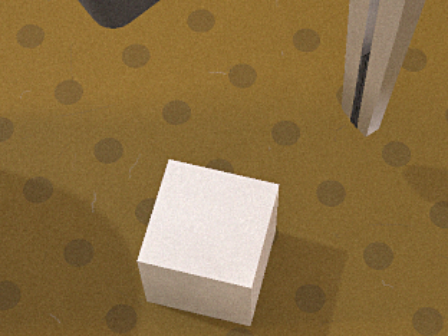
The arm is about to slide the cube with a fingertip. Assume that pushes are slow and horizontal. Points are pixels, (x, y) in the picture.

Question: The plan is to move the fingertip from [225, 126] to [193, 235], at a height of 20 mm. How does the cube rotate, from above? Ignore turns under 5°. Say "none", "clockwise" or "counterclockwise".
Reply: counterclockwise

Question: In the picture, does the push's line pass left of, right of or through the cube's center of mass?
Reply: Left of it

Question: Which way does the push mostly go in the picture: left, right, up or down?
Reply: down
